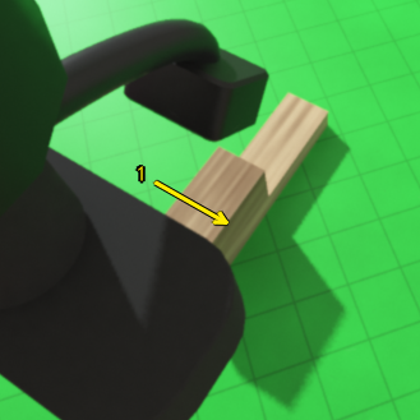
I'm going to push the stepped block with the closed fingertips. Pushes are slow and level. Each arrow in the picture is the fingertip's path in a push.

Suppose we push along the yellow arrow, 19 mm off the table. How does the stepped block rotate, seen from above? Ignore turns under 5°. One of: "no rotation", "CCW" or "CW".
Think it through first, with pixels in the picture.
The push goes from (156, 182) to (226, 222).
In the picture, it goes mostly right.
The center of mass is at (237, 195).
The push's line passes below the center of mass.
Pushing right, below the center of mass, turns it counterclockwise.
Answer: CCW
